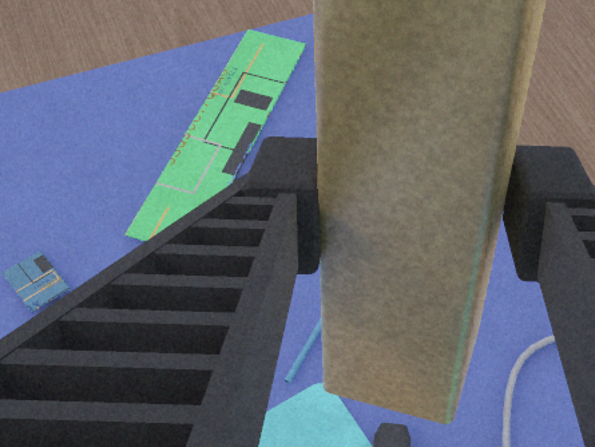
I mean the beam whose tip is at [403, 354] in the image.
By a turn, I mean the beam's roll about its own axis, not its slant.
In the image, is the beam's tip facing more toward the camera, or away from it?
away

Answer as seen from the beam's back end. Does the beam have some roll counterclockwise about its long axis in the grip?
no
